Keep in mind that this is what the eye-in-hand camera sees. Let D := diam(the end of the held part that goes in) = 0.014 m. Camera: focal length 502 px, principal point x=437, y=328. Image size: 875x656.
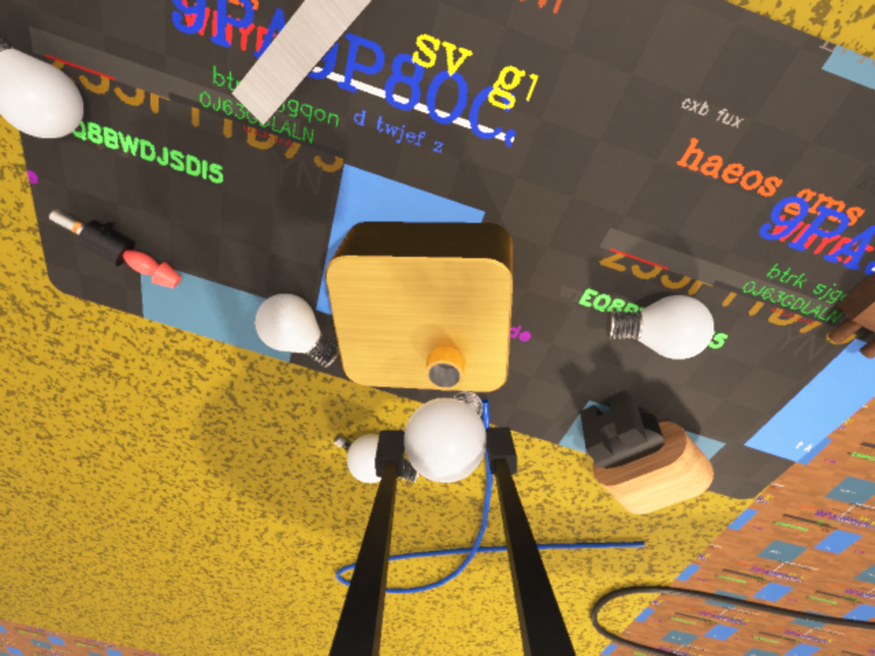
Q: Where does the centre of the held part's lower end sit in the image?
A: x=467, y=405

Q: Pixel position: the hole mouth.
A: x=444, y=375

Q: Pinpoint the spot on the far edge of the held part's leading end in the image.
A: x=464, y=419

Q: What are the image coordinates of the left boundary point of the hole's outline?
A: x=428, y=373

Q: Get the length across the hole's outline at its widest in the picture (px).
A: 32 px

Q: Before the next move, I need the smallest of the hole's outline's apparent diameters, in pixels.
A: 24 px

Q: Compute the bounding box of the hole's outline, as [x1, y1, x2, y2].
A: [428, 363, 460, 387]

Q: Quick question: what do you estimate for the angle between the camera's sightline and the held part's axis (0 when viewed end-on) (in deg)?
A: 28°

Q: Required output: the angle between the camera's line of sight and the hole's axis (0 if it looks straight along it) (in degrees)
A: 41°

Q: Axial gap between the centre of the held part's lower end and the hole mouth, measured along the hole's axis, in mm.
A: 19.7 mm

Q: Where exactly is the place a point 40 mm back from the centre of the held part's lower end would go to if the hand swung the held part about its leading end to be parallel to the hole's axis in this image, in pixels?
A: x=460, y=483

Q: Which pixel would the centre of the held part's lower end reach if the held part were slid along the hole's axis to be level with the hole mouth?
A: x=470, y=375

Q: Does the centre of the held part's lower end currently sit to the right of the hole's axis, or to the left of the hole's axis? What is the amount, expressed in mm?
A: Right, 12.0 mm

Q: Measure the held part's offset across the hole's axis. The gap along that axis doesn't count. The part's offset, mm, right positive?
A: 12.0 mm

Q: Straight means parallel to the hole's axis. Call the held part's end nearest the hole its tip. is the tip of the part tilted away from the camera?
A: yes

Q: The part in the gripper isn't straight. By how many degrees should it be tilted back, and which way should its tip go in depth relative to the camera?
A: 19°, tip toward the camera

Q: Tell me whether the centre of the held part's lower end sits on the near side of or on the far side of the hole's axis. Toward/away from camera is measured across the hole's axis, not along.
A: Near side

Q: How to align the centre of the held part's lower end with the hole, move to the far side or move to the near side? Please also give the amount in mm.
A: Far side, 2.3 mm
